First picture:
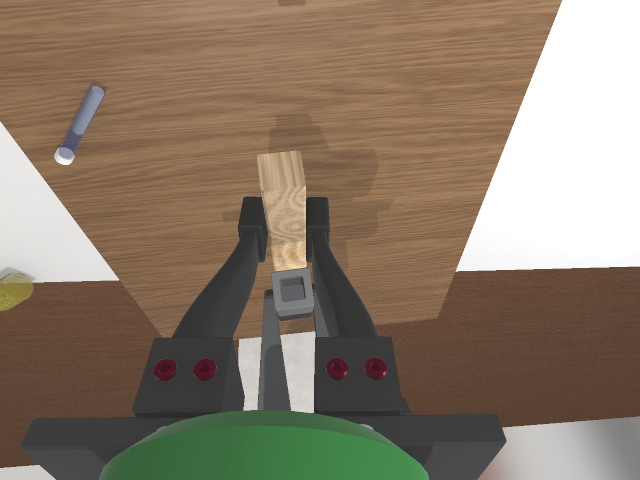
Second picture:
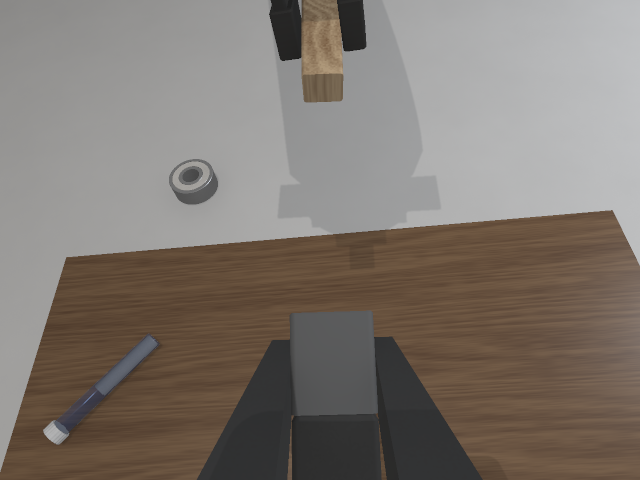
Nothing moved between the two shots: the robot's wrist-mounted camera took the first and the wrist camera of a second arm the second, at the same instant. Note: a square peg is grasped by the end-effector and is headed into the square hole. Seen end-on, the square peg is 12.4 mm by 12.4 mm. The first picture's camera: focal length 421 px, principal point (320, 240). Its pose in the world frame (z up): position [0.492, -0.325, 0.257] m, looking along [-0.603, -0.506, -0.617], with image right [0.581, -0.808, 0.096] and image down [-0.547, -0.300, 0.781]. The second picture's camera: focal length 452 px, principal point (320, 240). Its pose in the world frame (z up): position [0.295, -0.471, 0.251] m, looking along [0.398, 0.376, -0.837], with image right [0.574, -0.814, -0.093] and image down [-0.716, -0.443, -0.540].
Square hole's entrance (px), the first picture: (292, 288)
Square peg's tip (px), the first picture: (288, 254)
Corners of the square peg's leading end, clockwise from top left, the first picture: (271, 242), (302, 239), (307, 267), (274, 271)
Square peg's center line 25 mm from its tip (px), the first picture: (285, 222)
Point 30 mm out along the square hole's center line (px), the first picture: (291, 276)
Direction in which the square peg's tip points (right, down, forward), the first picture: [-0.02, 0.47, 0.88]
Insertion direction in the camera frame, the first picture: [-0.05, 0.30, 0.95]
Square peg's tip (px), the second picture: (322, 88)
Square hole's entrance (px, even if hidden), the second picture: (331, 313)
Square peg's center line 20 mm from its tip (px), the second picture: (321, 39)
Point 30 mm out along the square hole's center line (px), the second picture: (327, 208)
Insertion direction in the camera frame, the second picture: [0.03, 0.98, -0.21]
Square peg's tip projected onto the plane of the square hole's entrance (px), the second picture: (330, 313)
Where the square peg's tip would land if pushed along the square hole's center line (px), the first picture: (292, 288)
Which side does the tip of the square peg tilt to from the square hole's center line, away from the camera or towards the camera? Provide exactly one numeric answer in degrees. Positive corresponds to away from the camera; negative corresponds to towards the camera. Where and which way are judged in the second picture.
-11
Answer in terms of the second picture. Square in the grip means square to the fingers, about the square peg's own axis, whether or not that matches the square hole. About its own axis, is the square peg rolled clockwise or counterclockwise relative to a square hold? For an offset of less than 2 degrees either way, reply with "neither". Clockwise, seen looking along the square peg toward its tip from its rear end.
Counterclockwise
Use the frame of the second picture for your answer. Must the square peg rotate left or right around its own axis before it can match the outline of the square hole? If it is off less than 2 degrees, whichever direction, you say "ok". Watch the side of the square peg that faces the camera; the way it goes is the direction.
ok
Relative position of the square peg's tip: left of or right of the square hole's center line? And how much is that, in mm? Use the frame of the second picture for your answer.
0 mm
